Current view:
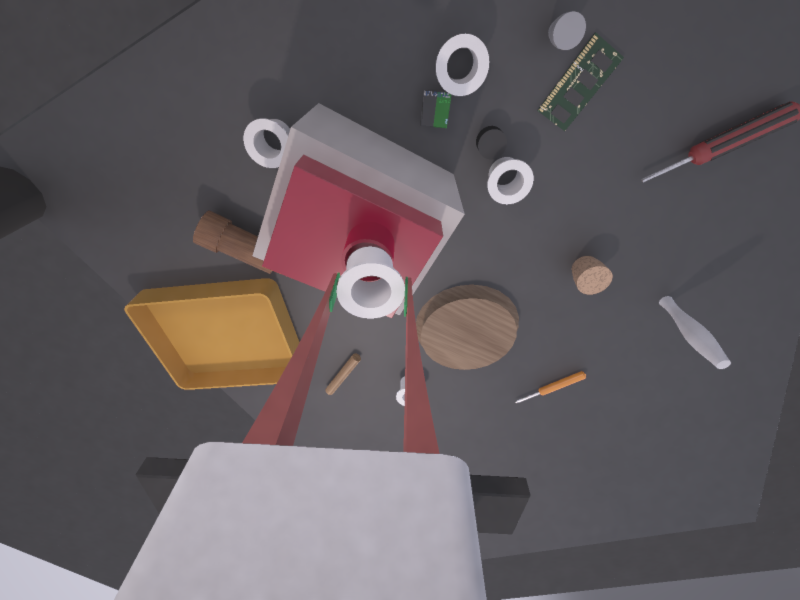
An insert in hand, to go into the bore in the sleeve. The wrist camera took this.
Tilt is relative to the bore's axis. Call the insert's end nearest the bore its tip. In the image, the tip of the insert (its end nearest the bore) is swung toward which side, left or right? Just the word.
left
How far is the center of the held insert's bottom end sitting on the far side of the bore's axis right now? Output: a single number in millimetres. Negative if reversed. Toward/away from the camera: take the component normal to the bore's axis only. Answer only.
-3.4
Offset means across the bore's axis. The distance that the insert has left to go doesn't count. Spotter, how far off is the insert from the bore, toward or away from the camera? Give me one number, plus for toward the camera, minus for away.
+3.4 mm
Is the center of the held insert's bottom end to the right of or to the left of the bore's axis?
Right
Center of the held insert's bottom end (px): (369, 266)
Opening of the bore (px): (367, 262)
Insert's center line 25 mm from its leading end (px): (371, 291)
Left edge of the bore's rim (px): (344, 258)
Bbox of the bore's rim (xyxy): [344, 242, 389, 281]
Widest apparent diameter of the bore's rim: 45 px
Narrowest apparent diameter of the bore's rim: 38 px
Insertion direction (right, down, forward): [0.02, -0.59, 0.80]
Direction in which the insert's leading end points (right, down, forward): [-0.09, -0.61, 0.79]
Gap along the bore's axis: 9.8 mm
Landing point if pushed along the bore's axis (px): (371, 258)
